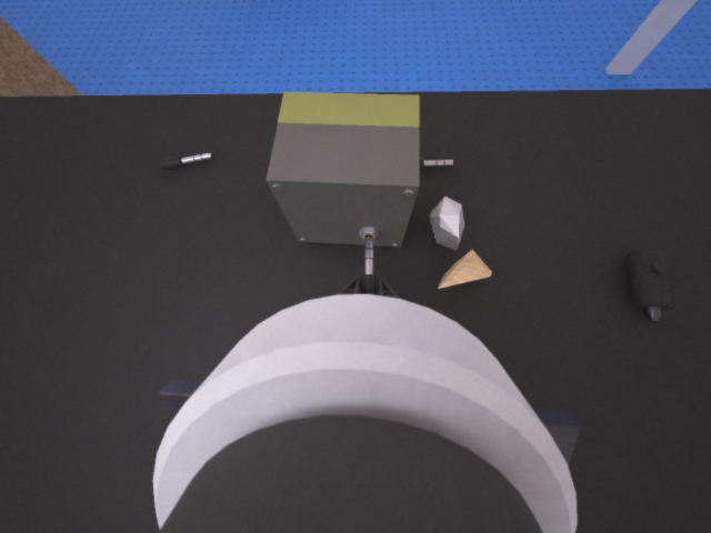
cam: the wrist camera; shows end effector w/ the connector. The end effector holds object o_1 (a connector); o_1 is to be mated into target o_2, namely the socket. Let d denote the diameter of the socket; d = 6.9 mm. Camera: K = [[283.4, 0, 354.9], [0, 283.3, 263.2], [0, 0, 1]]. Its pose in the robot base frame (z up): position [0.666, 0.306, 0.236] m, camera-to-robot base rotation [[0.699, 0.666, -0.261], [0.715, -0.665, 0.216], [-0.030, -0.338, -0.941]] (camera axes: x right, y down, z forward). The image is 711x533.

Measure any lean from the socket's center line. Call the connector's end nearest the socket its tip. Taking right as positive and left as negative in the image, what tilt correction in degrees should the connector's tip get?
3°
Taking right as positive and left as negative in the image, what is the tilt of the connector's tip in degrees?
-3°
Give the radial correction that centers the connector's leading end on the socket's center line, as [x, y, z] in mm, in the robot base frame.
[-0.2, -0.2, -3.6]
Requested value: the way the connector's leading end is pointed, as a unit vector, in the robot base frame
[-0.70, 0.71, 0.01]
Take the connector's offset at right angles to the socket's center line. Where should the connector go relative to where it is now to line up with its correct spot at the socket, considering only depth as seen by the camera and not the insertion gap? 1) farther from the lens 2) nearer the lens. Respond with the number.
1
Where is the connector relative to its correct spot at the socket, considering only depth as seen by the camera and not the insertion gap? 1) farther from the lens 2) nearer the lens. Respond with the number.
2
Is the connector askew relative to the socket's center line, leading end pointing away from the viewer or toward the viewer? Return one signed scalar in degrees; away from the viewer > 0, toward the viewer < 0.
0
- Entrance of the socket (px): [368, 236]
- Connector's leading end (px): [368, 238]
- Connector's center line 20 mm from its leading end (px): [368, 263]
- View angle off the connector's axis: 66°
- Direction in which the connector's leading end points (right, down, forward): [0.02, -0.94, 0.33]
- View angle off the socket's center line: 65°
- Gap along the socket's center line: 0.0029 m
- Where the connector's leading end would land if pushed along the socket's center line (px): [369, 234]
